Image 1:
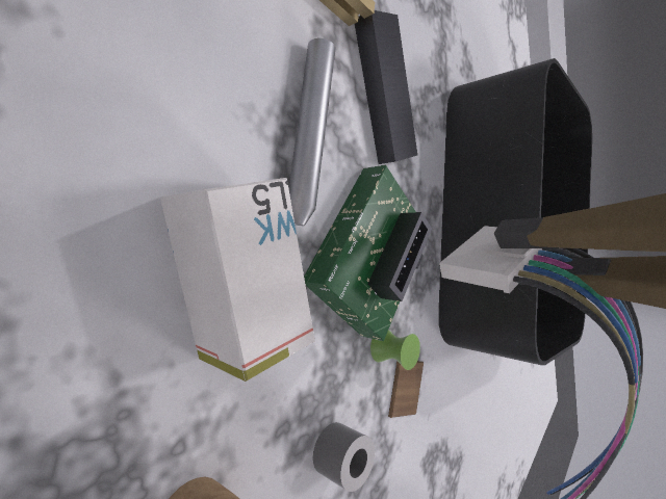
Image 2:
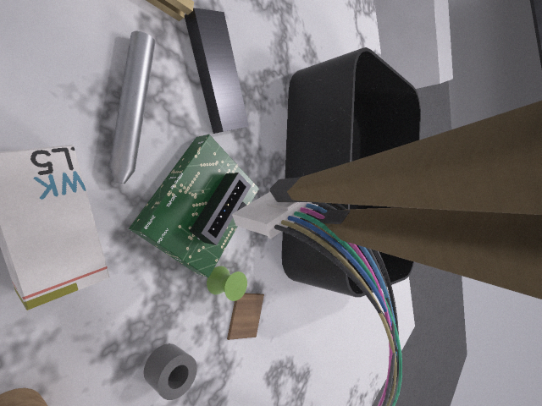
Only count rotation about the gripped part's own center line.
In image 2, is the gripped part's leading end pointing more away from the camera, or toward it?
Away
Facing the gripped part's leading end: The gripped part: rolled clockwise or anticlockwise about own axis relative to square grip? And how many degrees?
14 deg anticlockwise
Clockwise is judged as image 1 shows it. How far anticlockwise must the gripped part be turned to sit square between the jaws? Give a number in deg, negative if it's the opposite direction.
+14
